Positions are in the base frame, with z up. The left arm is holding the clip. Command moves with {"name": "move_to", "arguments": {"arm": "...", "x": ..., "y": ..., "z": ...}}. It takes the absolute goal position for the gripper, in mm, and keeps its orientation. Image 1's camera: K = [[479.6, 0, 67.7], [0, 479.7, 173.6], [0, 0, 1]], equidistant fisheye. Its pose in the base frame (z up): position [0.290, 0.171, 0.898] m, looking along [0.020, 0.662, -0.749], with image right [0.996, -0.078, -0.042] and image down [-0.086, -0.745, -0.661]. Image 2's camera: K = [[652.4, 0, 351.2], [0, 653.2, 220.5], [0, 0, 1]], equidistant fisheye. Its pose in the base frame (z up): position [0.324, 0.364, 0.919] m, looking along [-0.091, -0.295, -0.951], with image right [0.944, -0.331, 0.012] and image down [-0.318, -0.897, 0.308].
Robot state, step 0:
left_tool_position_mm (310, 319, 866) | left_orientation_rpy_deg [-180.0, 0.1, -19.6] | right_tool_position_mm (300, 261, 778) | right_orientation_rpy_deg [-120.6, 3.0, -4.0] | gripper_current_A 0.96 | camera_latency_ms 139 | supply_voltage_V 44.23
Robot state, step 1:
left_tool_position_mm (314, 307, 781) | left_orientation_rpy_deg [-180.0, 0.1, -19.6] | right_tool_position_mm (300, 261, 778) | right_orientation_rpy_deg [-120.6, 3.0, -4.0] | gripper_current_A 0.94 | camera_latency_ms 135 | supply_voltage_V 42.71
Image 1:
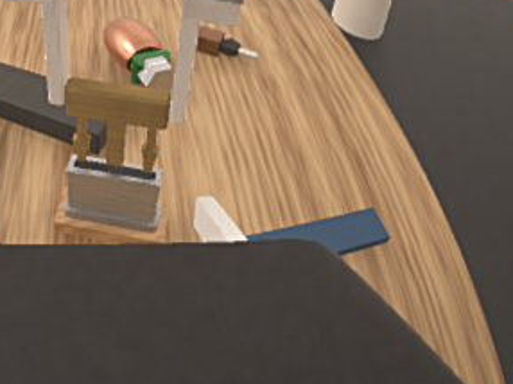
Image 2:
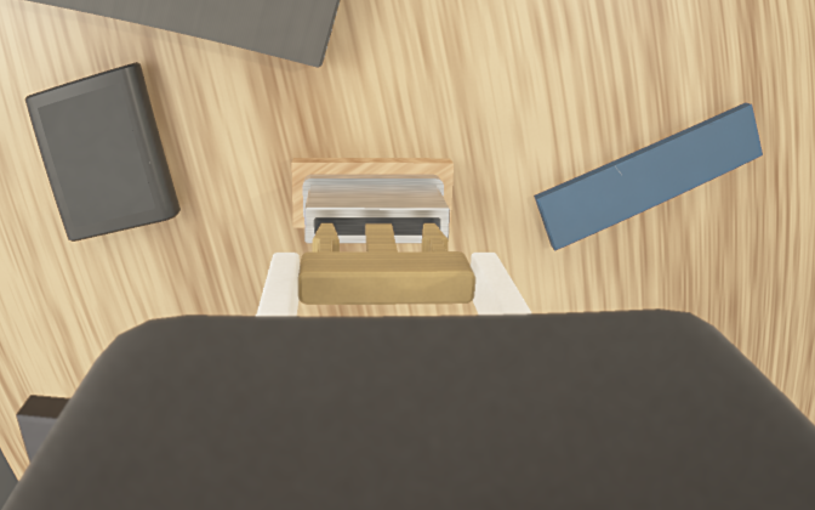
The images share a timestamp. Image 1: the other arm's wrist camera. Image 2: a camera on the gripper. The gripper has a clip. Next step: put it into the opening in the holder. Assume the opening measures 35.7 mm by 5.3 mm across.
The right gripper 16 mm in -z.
{"name": "move_to", "arguments": {"arm": "right", "x": 300, "y": 261, "z": 762}}
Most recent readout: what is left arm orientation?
[-180.0, 0.1, -19.6]
